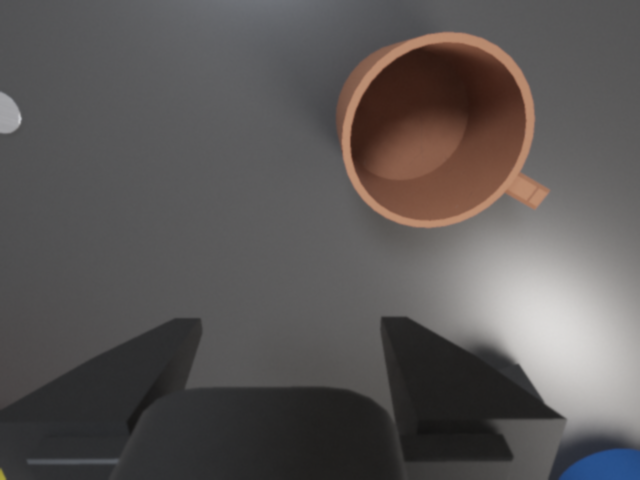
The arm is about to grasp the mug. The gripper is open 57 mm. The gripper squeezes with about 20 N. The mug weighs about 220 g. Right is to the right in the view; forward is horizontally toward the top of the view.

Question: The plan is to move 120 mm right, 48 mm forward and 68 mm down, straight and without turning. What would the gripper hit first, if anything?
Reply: Nothing

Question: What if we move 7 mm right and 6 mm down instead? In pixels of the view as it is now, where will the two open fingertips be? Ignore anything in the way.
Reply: [228, 314] and [399, 312]

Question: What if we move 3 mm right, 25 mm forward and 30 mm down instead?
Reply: [225, 216] and [382, 215]

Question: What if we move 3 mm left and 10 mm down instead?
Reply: [199, 307] and [366, 306]

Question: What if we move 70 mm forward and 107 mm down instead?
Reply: [243, 76] and [359, 75]
